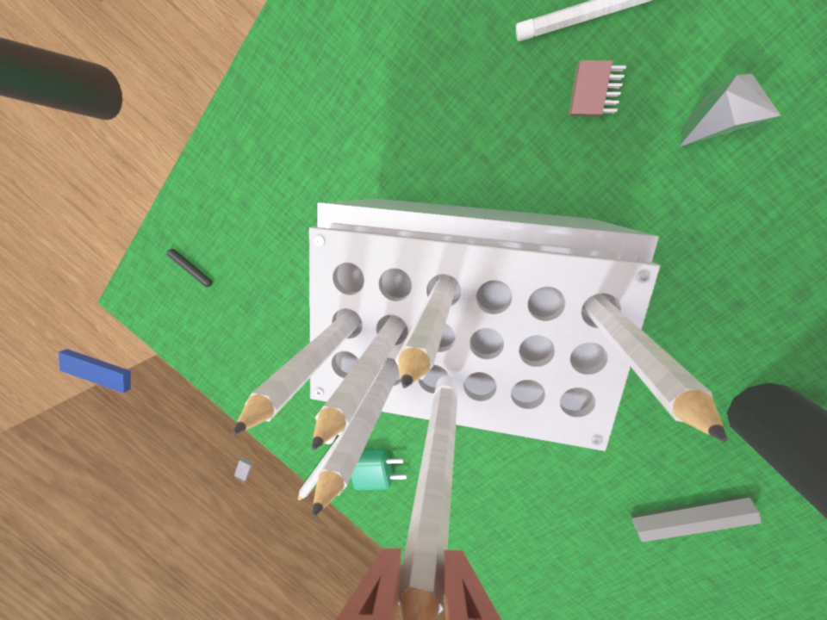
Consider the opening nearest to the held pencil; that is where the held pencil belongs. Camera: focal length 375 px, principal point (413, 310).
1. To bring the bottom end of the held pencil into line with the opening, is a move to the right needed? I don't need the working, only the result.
No

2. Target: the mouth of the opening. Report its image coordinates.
(433, 379)

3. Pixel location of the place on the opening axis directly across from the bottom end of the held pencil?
(431, 387)

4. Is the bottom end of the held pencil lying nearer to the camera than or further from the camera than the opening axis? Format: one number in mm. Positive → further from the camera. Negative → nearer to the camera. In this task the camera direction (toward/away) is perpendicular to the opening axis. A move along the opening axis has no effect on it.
-3

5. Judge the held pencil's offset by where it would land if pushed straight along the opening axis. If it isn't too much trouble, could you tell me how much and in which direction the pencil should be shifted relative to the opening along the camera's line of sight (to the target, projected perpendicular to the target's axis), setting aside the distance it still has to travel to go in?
3 mm away from the camera

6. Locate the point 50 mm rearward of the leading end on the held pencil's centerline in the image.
(438, 454)

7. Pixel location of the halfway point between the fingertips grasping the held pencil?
(422, 562)

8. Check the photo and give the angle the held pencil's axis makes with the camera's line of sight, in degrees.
28°

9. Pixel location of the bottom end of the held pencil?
(447, 385)

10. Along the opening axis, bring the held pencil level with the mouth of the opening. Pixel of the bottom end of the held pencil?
(449, 376)

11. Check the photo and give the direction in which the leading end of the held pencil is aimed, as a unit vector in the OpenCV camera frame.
[0.15, -0.28, 0.95]

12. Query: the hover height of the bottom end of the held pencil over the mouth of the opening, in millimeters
8 mm

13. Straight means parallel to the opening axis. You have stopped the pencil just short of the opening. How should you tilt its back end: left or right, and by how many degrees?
Left, 2°

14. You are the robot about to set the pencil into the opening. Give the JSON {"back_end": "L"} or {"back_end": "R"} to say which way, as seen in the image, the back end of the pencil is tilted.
{"back_end": "R"}

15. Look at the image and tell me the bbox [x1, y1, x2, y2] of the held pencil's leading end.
[438, 377, 456, 393]

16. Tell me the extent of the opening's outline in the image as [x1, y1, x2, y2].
[417, 364, 449, 393]

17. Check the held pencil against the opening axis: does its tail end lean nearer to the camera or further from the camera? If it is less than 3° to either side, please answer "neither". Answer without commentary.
neither

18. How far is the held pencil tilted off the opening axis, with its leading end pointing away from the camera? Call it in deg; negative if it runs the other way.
1
